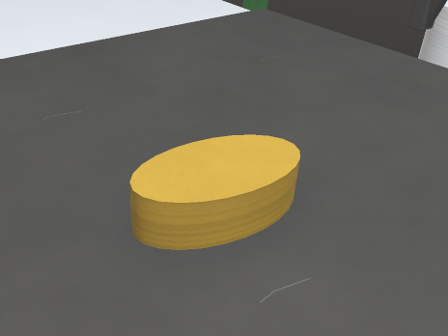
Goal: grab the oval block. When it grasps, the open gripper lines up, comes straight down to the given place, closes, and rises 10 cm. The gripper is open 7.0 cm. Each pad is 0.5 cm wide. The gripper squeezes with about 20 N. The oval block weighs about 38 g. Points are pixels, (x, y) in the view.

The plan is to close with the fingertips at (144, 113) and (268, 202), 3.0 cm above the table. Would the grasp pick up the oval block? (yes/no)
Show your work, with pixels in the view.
Way in: clear.
Between the pads: nothing. They close 1.0 cm short of it.
Answer: no
